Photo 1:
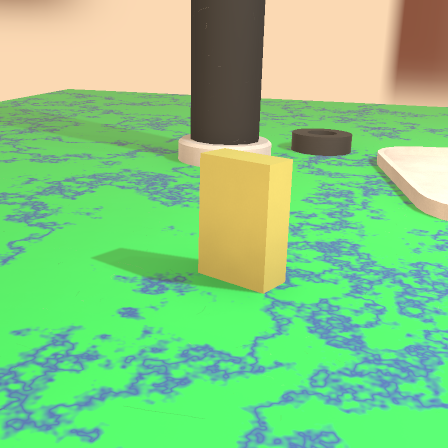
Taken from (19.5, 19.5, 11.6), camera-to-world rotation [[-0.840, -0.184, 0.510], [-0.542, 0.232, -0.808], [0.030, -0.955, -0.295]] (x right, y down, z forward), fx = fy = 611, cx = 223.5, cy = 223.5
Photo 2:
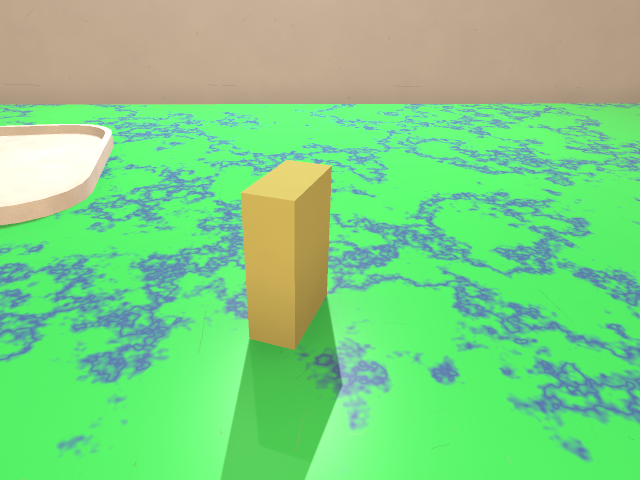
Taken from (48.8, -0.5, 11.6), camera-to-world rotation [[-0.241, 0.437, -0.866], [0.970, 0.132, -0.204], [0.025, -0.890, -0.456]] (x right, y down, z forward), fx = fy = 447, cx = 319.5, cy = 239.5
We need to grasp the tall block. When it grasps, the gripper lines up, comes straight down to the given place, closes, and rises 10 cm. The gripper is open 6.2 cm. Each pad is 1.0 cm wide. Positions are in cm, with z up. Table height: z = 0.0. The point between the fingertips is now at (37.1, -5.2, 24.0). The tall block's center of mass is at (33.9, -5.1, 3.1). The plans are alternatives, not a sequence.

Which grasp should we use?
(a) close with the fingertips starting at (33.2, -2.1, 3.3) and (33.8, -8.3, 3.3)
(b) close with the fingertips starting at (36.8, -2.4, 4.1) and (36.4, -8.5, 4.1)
(a)
